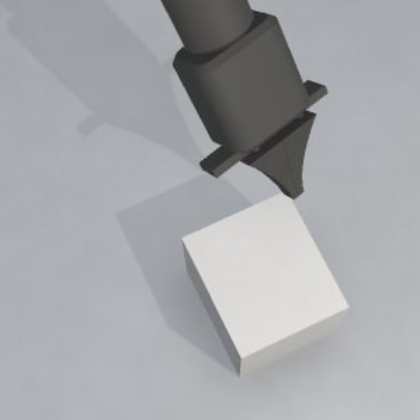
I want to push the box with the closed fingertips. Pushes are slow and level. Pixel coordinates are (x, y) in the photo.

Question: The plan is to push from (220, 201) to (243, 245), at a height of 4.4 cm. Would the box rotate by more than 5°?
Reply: No
